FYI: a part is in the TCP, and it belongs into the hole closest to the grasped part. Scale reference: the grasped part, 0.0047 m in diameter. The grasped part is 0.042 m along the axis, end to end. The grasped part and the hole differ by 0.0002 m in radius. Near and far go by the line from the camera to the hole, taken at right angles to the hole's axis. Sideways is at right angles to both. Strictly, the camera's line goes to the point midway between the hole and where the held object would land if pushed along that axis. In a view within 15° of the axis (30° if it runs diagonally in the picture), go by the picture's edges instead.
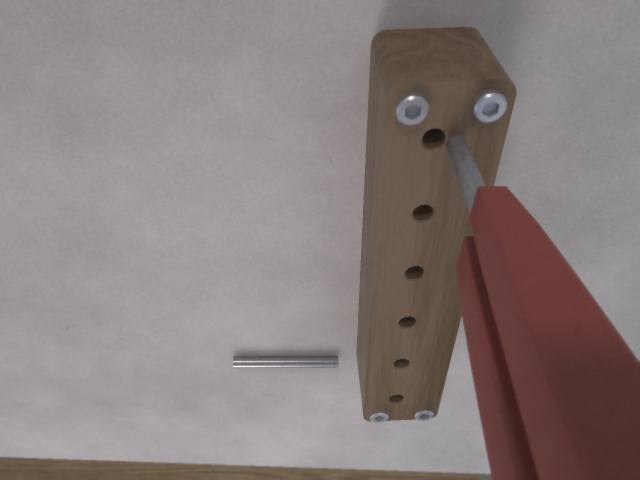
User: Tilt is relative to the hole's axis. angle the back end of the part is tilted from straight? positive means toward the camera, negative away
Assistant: -4°

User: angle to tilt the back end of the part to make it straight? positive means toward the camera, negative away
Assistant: +4°
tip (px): [456, 144]
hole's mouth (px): [434, 139]
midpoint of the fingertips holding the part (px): [478, 225]
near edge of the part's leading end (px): [453, 136]
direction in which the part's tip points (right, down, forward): [-0.05, -0.72, 0.69]
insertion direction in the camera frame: [-0.04, -0.67, 0.74]
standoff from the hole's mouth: 2.2 mm
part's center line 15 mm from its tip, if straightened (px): [473, 185]
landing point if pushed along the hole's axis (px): [453, 139]
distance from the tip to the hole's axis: 4.3 mm
